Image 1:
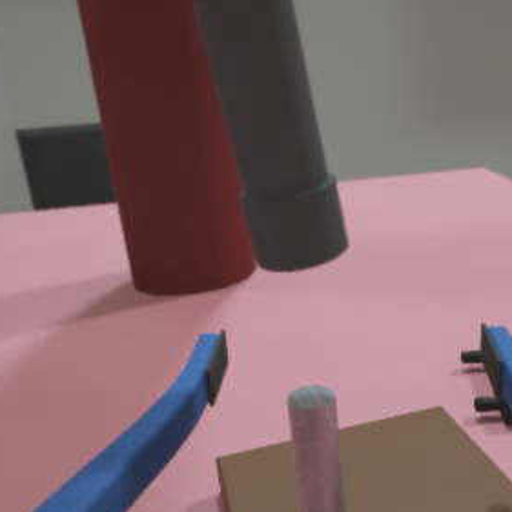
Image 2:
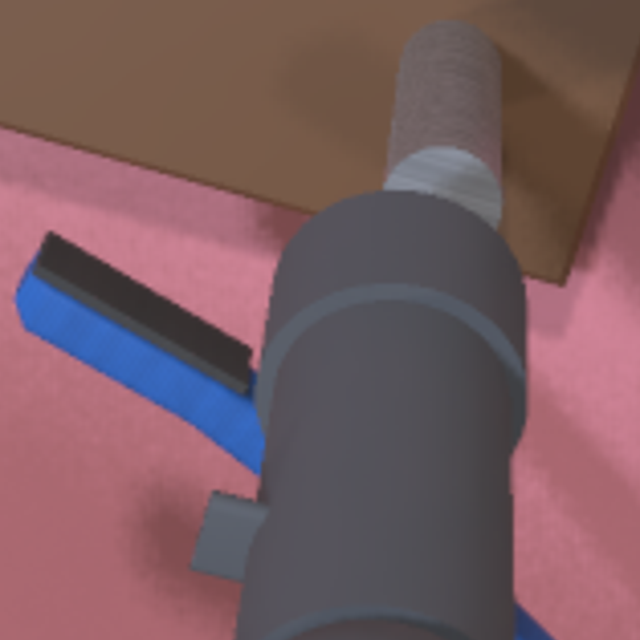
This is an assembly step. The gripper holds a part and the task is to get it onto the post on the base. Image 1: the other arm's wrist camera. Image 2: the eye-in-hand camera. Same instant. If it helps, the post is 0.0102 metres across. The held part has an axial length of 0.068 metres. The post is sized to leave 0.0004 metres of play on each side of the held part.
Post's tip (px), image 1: [311, 396]
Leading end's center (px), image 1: [303, 253]
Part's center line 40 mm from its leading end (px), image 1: [253, 42]
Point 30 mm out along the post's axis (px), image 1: [296, 259]
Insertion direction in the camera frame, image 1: [0.07, 0.93, 0.35]
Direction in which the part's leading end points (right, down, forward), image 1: [0.18, 0.89, 0.42]
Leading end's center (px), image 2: [399, 301]
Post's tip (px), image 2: [442, 204]
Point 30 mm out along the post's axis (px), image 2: [434, 339]
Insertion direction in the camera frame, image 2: [-0.01, -0.42, 0.91]
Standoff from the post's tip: 30 mm
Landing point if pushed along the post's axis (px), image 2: [412, 170]
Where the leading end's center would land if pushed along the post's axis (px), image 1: [317, 387]
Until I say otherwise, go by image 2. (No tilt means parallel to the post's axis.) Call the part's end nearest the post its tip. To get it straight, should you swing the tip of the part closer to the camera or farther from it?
farther
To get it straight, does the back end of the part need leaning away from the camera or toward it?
Toward the camera
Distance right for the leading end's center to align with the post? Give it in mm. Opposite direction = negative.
3
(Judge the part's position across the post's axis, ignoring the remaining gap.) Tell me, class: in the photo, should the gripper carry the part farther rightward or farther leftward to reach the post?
It should carry it farther rightward.
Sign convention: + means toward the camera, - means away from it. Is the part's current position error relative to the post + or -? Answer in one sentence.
The error is +.
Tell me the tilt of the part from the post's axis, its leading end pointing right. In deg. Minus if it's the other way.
-1
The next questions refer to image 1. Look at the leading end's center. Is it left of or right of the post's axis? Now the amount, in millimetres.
Right, 1 mm
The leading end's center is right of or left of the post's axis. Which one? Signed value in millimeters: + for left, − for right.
-1
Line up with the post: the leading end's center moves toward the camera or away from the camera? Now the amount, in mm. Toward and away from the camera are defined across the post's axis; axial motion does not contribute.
Toward, 4 mm
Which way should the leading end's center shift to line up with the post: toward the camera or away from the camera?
Toward
